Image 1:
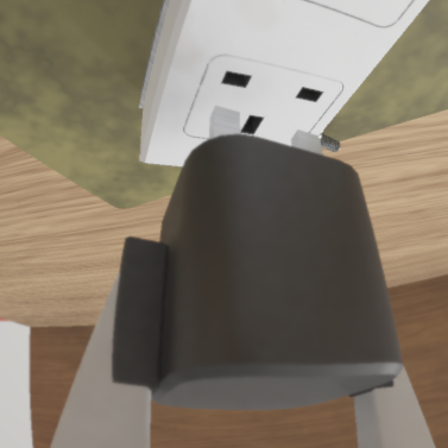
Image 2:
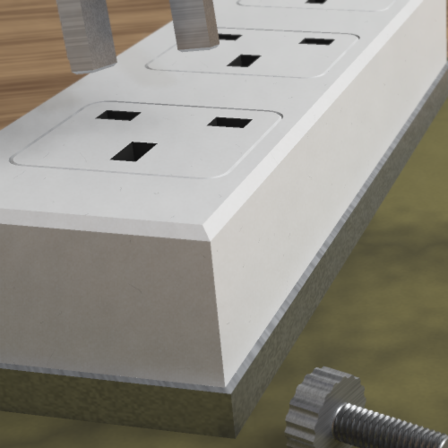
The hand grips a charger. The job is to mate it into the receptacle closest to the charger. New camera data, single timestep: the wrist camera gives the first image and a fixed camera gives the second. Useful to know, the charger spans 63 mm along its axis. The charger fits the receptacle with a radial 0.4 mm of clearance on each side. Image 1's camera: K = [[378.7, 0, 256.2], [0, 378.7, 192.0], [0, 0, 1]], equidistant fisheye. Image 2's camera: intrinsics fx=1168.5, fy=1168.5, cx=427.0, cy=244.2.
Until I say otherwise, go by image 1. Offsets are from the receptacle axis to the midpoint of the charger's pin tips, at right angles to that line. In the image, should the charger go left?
No
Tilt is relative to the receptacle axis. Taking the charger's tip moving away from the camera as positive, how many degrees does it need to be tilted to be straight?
-10°
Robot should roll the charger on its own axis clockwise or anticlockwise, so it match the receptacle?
anticlockwise
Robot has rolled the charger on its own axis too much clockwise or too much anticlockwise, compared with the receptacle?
clockwise
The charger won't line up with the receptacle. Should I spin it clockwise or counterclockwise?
Spin it 2° counterclockwise.
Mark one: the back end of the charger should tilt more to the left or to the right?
right
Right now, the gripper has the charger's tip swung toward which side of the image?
Right
